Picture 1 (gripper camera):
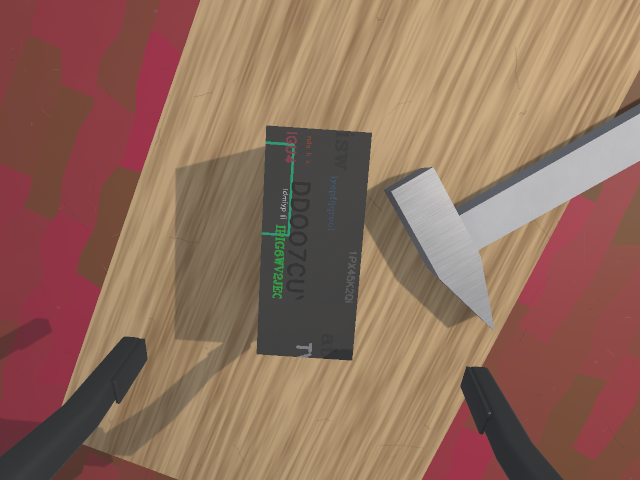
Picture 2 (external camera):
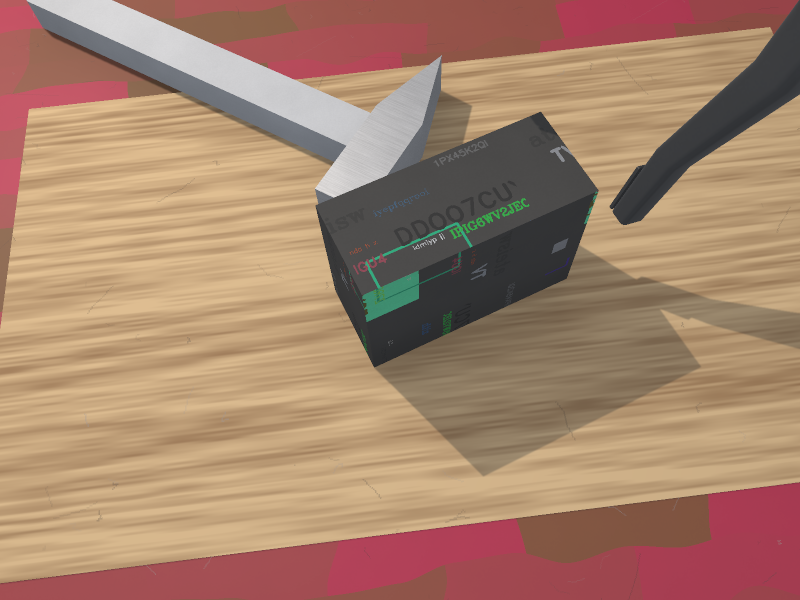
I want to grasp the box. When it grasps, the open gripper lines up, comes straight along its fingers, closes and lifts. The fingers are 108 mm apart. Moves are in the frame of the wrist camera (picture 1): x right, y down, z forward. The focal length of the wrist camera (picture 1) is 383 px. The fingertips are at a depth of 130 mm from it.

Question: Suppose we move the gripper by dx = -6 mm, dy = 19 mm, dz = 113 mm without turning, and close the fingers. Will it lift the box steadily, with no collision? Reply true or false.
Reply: false
